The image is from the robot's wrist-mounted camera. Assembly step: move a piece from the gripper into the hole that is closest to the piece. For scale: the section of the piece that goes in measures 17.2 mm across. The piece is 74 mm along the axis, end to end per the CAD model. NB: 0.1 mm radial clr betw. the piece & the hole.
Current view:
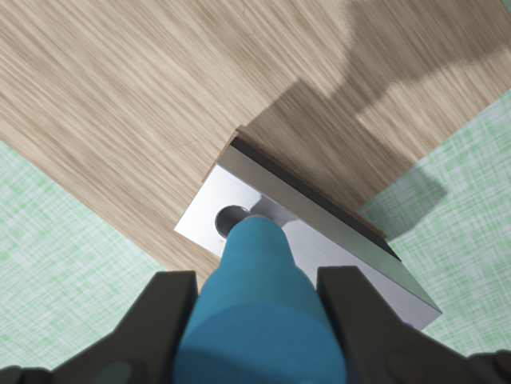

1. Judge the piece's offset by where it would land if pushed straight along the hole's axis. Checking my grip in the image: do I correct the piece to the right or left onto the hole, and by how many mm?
Left, 10.7 mm

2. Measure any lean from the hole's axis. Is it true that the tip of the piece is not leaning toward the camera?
Yes

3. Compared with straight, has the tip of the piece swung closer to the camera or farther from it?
farther
